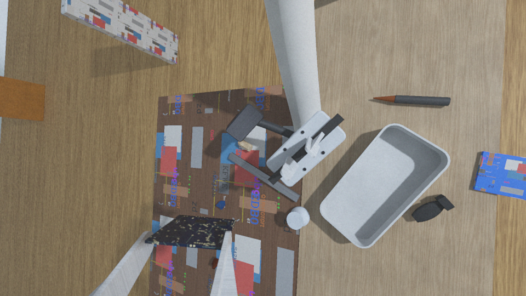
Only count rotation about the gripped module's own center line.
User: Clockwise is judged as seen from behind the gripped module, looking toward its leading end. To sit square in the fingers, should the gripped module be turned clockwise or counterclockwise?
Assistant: counterclockwise

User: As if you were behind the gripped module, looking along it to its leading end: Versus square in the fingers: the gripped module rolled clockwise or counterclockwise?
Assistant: clockwise
